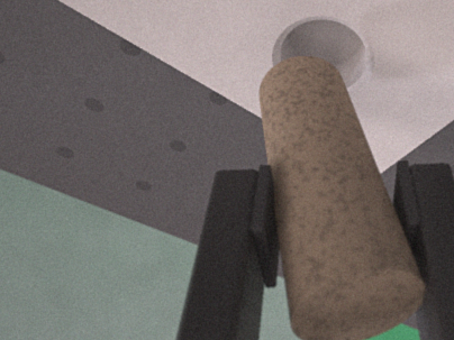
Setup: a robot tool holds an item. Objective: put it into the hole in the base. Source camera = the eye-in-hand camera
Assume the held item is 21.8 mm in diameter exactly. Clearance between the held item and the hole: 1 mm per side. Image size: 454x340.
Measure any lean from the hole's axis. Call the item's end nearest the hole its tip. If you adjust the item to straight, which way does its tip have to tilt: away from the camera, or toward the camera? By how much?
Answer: Toward the camera, 4 degrees
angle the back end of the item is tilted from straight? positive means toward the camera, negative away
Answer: +4°
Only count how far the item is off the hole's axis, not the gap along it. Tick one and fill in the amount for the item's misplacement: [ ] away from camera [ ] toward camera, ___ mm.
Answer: Away from camera, 1.8 mm
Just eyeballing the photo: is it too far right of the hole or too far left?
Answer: It's too far left.
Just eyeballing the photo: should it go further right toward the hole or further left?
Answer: It should go further right.
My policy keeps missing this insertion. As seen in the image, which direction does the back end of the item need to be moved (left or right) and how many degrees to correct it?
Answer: Left, 12 degrees
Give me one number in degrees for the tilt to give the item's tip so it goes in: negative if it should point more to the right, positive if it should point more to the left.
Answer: -12°
